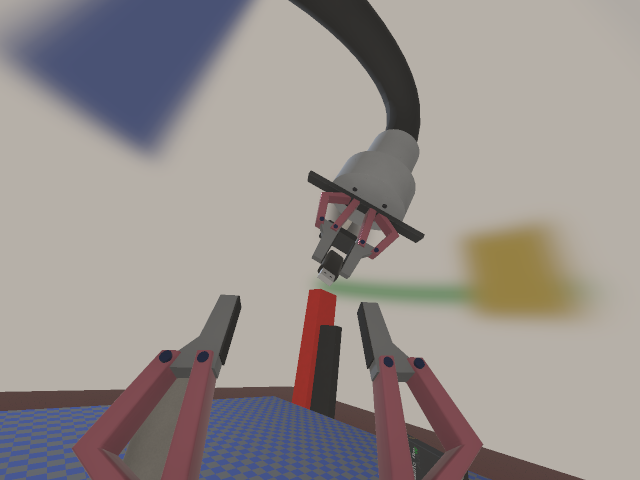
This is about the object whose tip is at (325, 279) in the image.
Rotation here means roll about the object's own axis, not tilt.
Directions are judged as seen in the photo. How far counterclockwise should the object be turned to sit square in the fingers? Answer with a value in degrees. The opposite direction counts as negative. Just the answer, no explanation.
6
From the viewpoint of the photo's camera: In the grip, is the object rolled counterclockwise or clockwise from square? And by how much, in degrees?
6° clockwise
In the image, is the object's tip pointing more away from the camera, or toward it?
Toward
